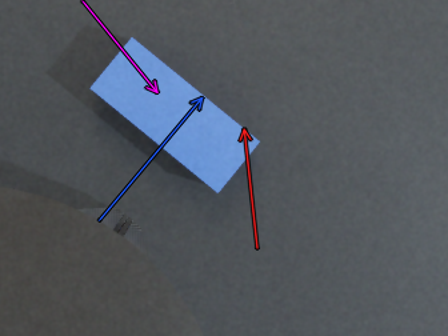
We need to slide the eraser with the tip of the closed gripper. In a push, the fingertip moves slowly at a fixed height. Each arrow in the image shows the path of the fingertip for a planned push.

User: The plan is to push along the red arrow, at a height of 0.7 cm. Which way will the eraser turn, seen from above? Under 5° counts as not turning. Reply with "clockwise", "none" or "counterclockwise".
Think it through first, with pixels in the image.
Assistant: The push goes from [257, 248] to [244, 129].
In the image, it goes mostly up.
The center of mass is at [175, 114].
The push's line passes right of the center of mass.
Pushing up, right of the center of mass, turns it counterclockwise.
Answer: counterclockwise
